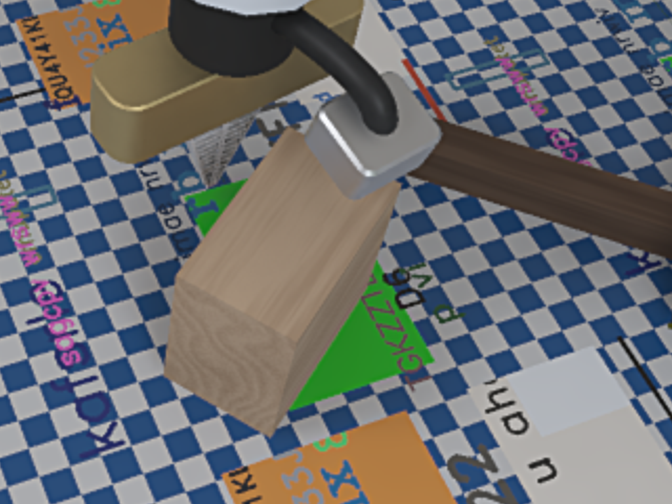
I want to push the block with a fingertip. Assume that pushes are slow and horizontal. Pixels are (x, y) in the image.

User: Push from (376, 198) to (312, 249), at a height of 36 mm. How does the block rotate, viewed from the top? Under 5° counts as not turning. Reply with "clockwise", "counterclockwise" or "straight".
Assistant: straight
